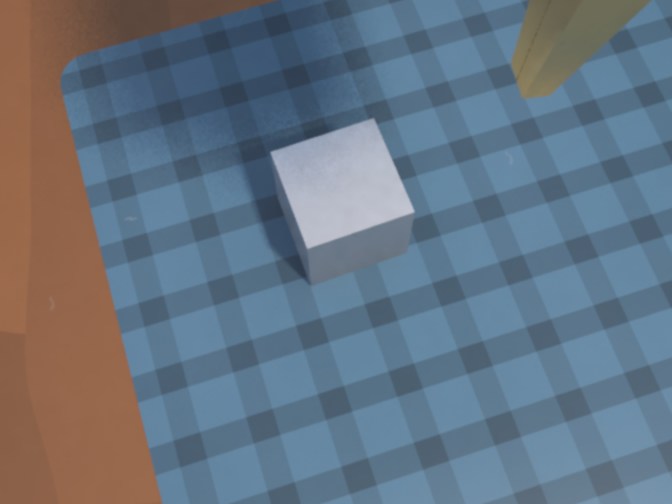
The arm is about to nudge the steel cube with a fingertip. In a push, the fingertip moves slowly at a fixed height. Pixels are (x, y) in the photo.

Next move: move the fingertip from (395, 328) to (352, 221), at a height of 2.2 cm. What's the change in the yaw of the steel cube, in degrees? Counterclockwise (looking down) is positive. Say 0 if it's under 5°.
0
